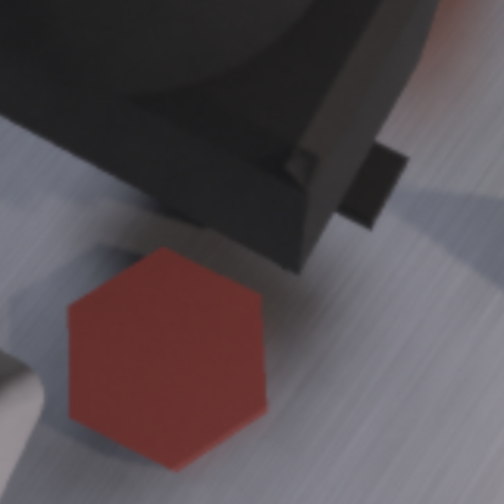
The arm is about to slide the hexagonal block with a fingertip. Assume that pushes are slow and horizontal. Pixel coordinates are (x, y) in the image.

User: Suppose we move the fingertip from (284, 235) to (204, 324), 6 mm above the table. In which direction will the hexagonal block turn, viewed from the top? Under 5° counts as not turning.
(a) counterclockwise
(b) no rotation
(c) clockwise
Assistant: b
